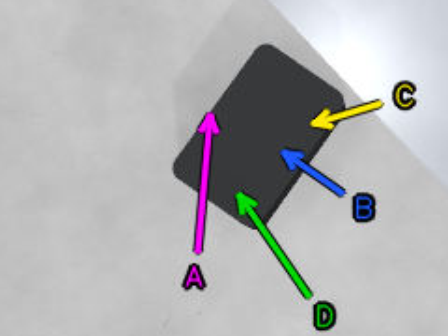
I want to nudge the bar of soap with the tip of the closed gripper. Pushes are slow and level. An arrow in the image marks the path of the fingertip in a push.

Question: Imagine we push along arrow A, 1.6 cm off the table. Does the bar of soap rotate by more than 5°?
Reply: Yes
